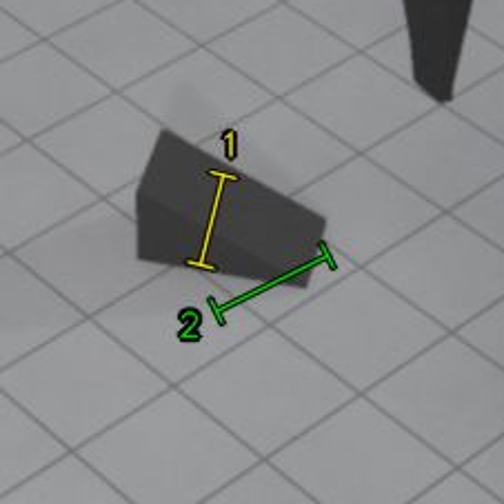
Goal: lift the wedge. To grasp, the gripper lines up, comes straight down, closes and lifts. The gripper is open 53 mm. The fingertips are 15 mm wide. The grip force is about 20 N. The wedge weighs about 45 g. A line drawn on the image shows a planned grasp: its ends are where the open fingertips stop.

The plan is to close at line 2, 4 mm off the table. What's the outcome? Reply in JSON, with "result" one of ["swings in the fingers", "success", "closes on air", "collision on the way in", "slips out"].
{"result": "slips out"}
